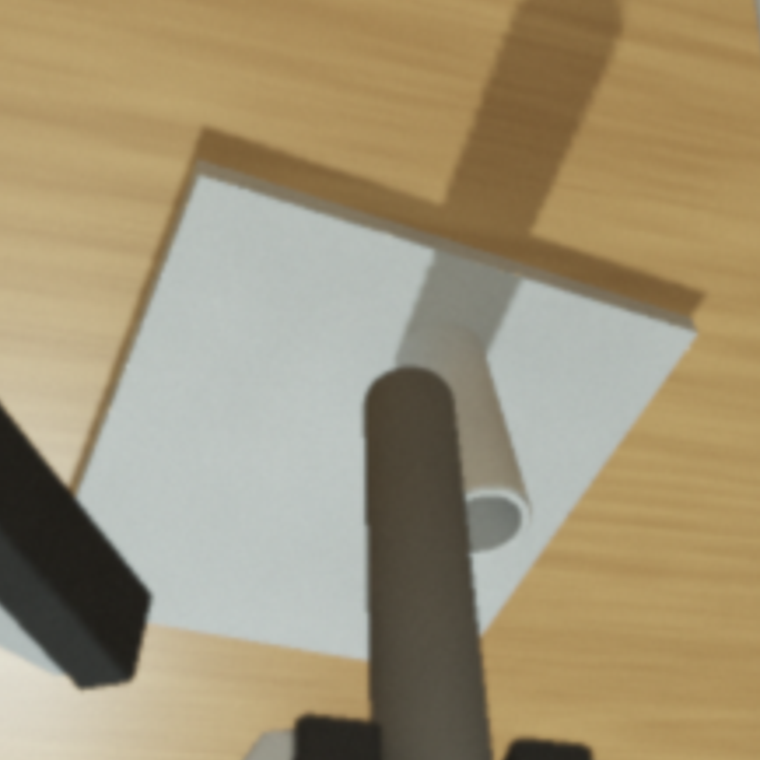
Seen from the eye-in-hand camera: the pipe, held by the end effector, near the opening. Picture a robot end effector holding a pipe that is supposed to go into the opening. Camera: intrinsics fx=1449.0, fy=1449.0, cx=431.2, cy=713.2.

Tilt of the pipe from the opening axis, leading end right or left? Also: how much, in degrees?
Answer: Right, 5°
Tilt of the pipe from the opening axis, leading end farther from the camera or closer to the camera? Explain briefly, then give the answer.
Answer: Leading end at [408, 407]
30 mm back along its center line: [421, 594]
If it were straight, that would be at [464, 635]
The difference has a component of 44.7 px closer to the camera
At about 7.47 px/mm, that's 44.7 / 7.47 = 6.0 mm
Its tail end leans asin(6.0 / 30) = 12° that way, so its leading end points farther from the camera
=> Farther
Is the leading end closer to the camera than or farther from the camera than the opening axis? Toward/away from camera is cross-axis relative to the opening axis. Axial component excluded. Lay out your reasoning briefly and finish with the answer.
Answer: Leading end at [408, 407], opening at [483, 524]
Gap along the axis ≈ 7.1 mm
Pushed straight in, it lands at [397, 361]
Its miss has a component of 178.8 px closer to the camera
Scale that way ≈ 6.66 px/mm
Offset = 178.8 / 6.66 = 26.8 mm
=> Closer
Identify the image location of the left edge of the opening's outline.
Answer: [444, 534]
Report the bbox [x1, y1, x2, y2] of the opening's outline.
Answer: [443, 495, 522, 552]
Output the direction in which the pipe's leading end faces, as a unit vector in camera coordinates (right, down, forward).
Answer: [-0.05, -0.68, 0.73]
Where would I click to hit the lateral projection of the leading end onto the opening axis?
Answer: [495, 568]
